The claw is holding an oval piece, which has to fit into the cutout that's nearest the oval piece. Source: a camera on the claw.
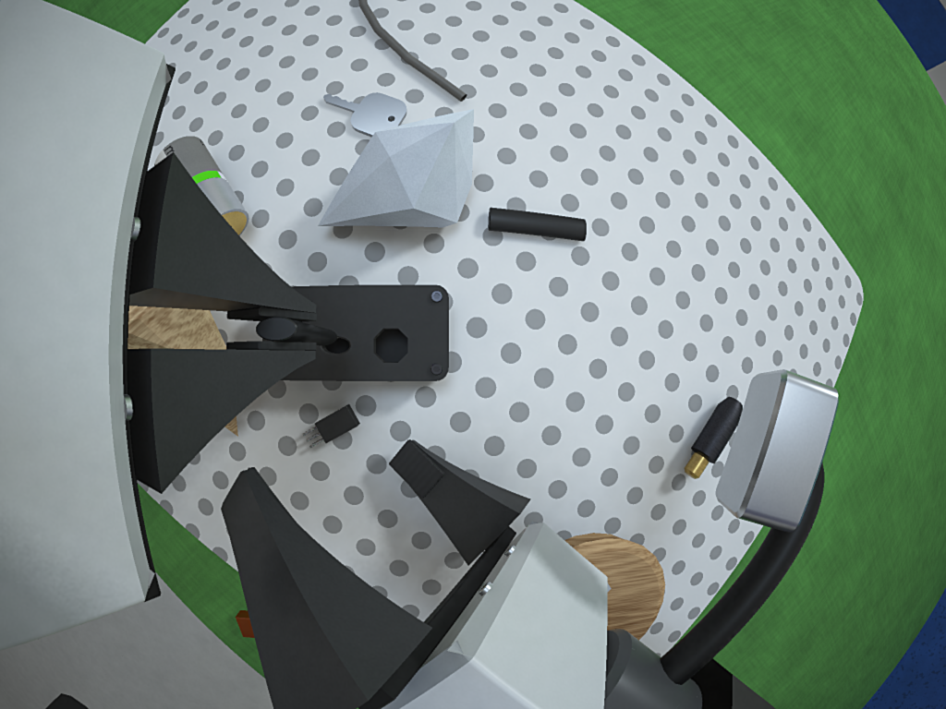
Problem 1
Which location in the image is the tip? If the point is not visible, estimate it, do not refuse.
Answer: (322, 337)
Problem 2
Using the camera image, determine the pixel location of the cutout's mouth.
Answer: (335, 345)
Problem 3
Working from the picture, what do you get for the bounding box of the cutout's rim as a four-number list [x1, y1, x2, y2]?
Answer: [321, 337, 349, 353]
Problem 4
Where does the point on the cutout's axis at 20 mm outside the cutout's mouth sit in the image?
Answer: (324, 344)
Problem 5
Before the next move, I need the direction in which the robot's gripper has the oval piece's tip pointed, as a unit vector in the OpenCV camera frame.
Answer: [-0.10, 0.00, 0.99]
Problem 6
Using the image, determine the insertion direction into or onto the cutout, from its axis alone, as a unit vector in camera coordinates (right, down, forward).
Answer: [-0.10, 0.00, 0.99]
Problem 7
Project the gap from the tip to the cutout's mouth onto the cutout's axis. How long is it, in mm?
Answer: Unclear when looking along the axis: roughly 14 to 34 mm. A look from the side would settle it.
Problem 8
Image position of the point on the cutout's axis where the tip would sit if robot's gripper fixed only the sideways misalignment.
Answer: (320, 344)
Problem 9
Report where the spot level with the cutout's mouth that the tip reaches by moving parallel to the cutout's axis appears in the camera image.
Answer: (336, 339)
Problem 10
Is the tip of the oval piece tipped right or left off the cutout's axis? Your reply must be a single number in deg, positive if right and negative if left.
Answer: 0
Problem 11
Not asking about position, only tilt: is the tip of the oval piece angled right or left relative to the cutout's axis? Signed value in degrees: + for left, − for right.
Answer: 0
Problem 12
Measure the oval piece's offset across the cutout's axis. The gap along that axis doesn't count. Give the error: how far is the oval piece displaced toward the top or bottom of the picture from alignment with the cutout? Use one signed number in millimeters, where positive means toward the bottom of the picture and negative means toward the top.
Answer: -2.8 mm
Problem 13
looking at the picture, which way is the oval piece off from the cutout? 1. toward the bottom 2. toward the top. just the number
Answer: 2
